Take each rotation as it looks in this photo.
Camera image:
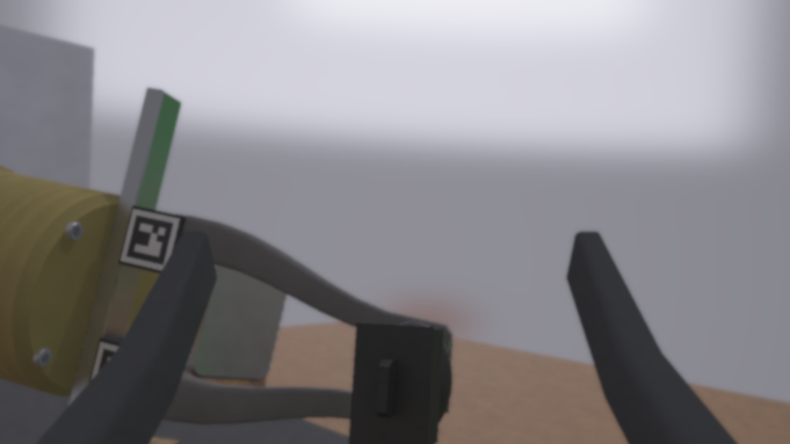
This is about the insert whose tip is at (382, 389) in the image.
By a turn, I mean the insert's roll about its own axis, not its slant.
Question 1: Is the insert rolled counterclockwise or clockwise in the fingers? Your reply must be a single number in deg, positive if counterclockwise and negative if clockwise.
10
